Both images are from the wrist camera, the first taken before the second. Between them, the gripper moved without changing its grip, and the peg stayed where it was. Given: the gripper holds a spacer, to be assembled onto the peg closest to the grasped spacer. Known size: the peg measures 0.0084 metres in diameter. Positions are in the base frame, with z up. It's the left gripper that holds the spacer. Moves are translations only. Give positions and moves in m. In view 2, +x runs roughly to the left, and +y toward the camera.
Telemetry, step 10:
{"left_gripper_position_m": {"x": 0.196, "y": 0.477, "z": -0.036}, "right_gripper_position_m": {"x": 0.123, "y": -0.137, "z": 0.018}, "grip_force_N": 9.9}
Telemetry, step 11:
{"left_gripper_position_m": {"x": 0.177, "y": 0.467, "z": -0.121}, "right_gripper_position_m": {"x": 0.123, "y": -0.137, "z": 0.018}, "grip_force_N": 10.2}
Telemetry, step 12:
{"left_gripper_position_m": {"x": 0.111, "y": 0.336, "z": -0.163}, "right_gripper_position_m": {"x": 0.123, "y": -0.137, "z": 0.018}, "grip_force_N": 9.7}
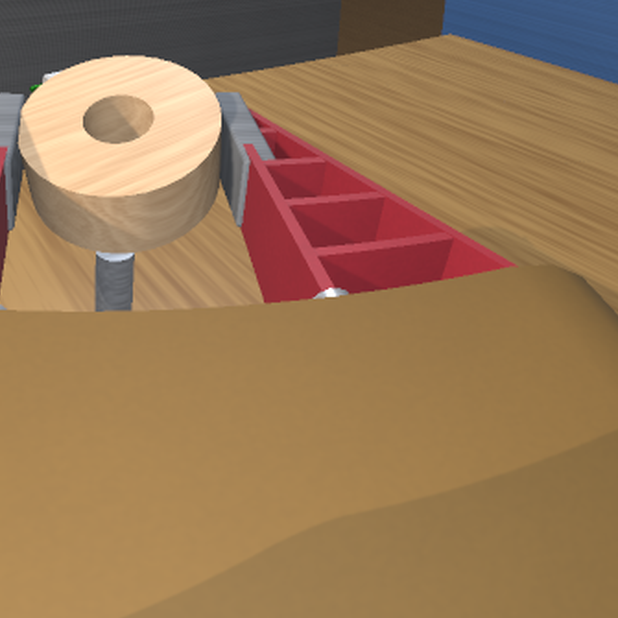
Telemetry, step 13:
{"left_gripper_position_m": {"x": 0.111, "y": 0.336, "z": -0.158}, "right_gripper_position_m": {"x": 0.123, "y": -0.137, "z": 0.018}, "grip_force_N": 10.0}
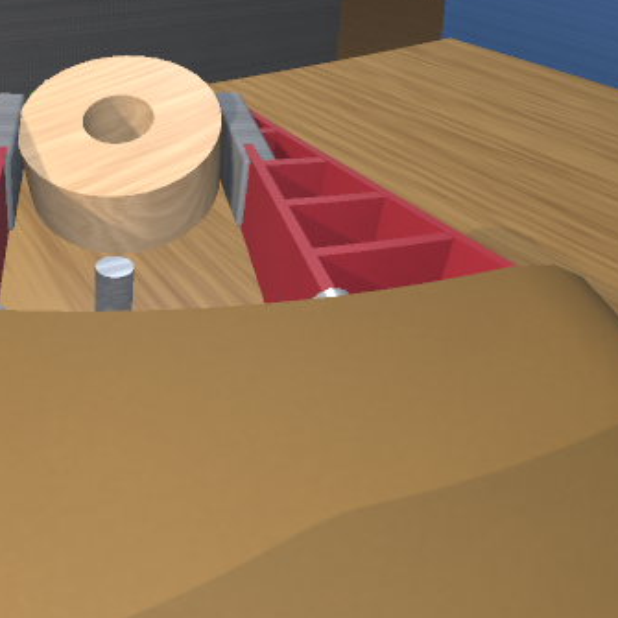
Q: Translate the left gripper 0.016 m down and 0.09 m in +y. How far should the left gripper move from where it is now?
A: {"x": 0.000, "y": 0.090, "z": -0.016}
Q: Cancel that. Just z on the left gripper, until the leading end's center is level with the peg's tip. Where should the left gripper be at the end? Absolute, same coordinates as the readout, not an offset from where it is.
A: {"x": 0.111, "y": 0.336, "z": -0.178}
